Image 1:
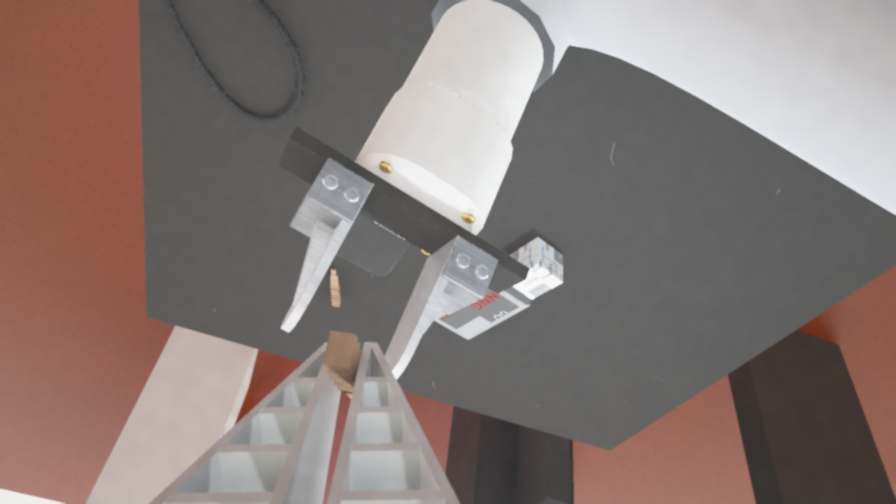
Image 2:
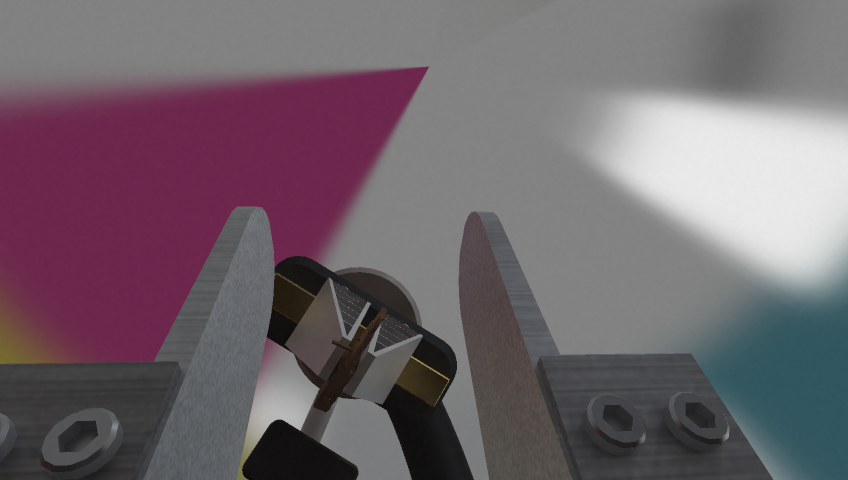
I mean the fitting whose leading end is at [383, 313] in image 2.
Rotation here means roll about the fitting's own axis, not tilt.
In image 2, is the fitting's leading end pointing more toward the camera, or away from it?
Toward
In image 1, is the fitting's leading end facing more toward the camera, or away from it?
Away
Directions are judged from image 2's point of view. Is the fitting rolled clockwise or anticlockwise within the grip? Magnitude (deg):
Anticlockwise, 9 deg
